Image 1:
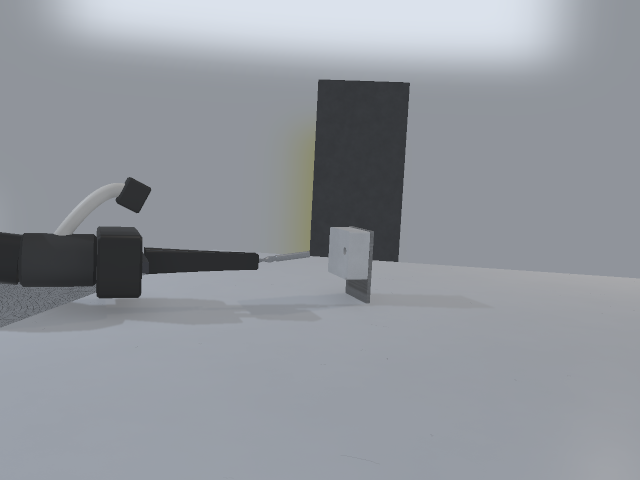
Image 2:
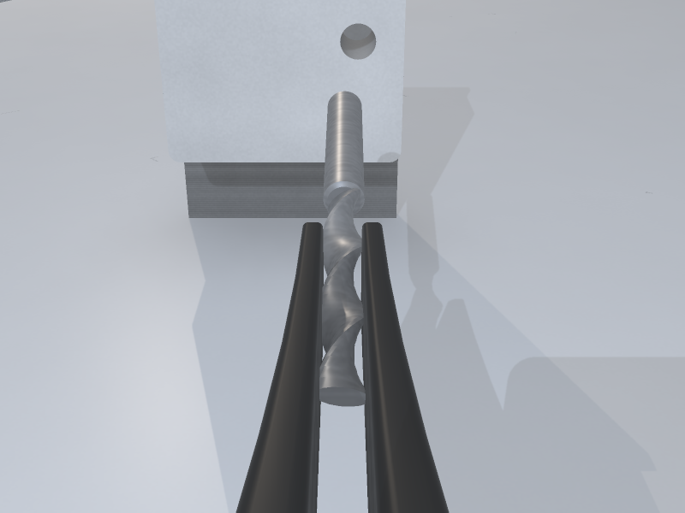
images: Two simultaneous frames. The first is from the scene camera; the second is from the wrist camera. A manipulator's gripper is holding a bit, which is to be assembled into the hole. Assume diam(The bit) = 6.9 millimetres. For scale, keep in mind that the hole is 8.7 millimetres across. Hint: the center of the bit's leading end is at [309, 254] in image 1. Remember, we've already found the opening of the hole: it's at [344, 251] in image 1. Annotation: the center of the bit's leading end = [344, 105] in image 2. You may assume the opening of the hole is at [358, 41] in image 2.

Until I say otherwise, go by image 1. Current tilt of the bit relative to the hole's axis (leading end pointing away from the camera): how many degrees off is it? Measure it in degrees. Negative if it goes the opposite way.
-1
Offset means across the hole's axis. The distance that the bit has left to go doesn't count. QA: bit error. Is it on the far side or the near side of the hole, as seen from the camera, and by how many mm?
Far side, 4 mm
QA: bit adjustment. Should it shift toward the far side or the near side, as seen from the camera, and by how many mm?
Near side, 4 mm
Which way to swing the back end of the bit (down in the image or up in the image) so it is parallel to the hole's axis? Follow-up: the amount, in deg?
Up, 7°
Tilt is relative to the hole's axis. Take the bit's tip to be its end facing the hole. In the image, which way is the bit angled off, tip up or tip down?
Tip up
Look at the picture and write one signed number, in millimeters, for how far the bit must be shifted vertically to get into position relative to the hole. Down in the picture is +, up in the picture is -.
-4 mm
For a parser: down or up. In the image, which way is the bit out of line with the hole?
down
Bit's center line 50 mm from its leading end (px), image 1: [265, 259]
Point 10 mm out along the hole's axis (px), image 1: [336, 251]
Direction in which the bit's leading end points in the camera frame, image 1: [0.94, -0.12, 0.33]
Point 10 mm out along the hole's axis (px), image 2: [358, 51]
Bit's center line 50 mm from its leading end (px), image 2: [343, 238]
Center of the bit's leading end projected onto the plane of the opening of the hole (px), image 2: [344, 58]
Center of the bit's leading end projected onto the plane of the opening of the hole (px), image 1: [343, 254]
